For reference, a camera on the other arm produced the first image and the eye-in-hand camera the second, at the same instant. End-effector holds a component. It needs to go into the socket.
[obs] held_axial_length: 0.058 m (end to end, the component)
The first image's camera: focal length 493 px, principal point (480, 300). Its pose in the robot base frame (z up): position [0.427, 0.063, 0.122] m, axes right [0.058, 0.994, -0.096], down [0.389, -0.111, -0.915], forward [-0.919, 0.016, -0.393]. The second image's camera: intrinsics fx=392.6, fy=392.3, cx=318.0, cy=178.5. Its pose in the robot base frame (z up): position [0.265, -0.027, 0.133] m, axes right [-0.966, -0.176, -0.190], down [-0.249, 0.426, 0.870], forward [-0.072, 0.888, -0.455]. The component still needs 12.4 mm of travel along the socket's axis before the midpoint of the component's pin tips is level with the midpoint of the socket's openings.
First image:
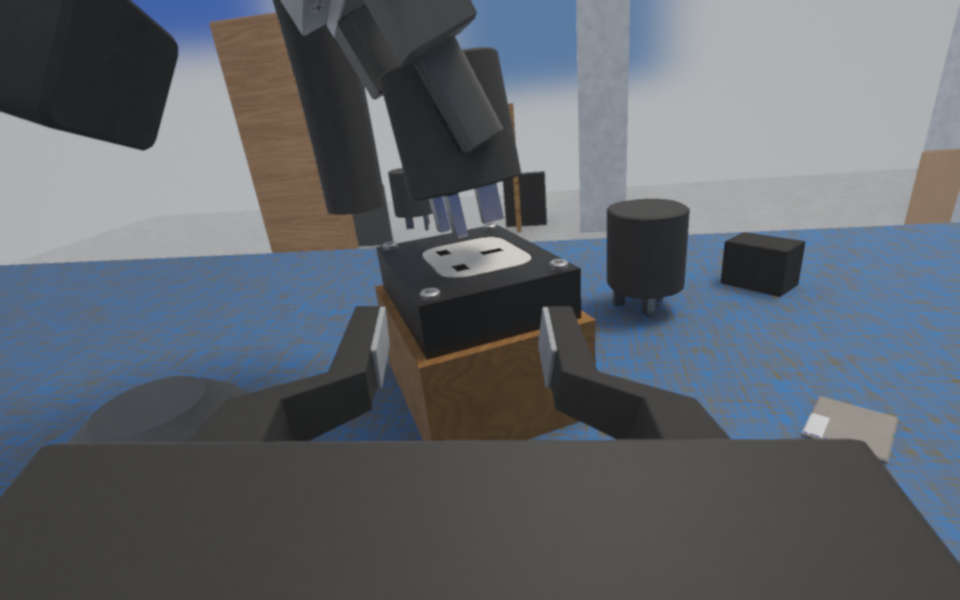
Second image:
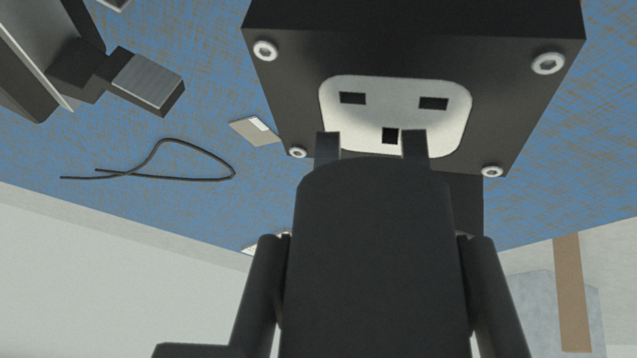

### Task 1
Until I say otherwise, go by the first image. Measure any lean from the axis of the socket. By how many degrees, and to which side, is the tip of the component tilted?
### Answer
7° to the right
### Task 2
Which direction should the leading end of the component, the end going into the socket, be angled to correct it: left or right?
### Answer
left
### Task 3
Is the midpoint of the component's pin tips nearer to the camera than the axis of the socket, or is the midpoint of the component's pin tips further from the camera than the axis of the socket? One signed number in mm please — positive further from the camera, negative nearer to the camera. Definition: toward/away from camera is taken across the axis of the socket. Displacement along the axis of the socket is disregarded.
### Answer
-4.2
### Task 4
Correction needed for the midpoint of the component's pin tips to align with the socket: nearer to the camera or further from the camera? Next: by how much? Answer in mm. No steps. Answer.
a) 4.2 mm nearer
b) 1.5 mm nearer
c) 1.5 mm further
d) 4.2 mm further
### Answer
d
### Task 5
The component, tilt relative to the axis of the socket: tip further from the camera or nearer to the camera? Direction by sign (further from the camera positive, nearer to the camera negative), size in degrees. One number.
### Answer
-6
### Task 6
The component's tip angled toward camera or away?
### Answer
toward
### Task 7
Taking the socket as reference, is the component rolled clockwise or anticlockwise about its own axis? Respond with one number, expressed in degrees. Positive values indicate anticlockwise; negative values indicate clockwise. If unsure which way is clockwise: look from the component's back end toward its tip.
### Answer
0
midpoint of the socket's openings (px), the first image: (474, 255)
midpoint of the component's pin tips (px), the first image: (475, 227)
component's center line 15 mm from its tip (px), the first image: (466, 187)
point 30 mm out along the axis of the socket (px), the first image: (466, 178)
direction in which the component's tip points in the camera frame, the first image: [0.22, 0.93, 0.29]
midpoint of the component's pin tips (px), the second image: (370, 155)
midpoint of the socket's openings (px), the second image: (390, 121)
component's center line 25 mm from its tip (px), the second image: (371, 235)
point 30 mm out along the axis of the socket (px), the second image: (378, 213)
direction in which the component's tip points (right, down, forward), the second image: [0.07, -0.83, 0.55]
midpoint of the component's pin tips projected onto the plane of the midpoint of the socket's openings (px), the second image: (375, 120)
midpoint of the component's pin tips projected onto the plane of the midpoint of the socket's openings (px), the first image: (478, 257)
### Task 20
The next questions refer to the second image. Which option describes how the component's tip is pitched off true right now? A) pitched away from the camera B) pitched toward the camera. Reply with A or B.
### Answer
A
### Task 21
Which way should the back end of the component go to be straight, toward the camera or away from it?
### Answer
Away from the camera, by 5°.
